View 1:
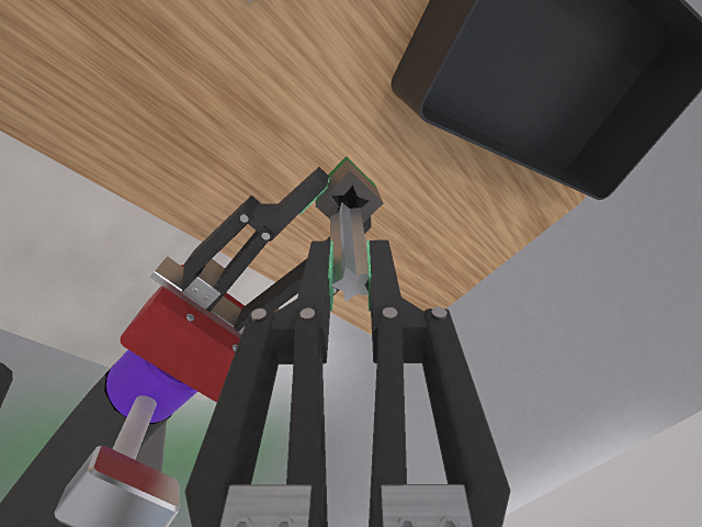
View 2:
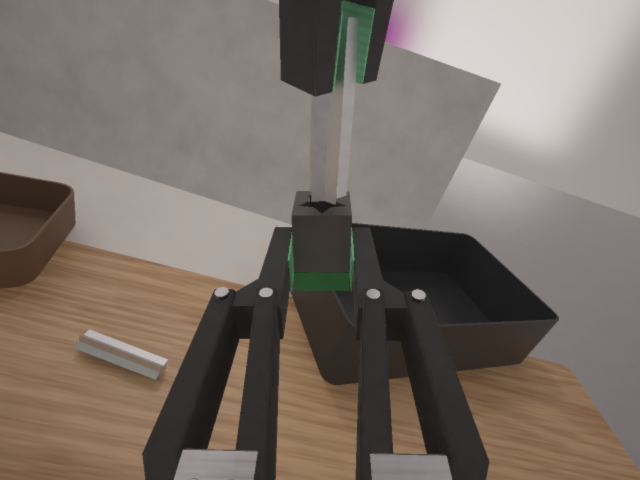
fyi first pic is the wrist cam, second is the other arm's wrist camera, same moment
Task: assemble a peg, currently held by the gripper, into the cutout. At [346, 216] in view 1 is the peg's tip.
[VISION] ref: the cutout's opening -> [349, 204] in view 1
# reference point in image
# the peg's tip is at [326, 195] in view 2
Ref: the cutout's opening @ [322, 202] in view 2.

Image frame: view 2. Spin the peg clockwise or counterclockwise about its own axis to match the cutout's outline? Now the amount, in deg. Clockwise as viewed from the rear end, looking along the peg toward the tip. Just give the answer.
clockwise, 26°

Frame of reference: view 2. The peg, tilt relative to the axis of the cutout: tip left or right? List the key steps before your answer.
Tip at [326, 195]
30 mm back along its center line: [330, 122]
If it were straight, that would be at [327, 120]
The difference has a component of 3.2 px right
At about 2.71 px/mm, that's 3.2 / 2.71 = 1.2 mm
Its rear end leans asin(1.2 / 30) = 2° that way, so its tip points left
Answer: left

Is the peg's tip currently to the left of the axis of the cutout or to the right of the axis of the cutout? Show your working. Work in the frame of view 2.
Tip at [326, 195], cutout at [322, 202]
Gap along the axis ≈ 5.0 mm
Pushed straight in, it lands at [326, 206]
Its miss has a component of 4.3 px right
Scale that way ≈ 2.36 px/mm
Offset = 4.3 / 2.36 = 1.8 mm
Answer: right

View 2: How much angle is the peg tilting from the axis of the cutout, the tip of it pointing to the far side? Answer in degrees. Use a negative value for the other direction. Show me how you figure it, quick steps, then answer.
If it were straight, the peg would be seen about 67° from end-on
It's seen about 63° from end-on
Its rear end leans 67 - 63 = 4° to the near side, so its tip points to the far side
Answer: +4

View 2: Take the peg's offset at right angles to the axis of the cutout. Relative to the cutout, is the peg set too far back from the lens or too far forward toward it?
Too far forward toward the lens, 4.6 mm.

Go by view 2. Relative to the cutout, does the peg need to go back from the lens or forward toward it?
Back from the lens, 4.6 mm.
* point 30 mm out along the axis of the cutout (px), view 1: [353, 225]
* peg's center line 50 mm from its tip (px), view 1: [350, 267]
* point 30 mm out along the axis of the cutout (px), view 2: [322, 131]
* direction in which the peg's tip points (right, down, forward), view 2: [-0.03, 0.83, 0.55]
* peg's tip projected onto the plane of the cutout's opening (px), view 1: [346, 213]

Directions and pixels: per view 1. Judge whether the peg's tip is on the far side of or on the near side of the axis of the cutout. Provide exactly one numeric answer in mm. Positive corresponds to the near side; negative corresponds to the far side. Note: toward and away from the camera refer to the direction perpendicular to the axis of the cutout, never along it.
-4.2
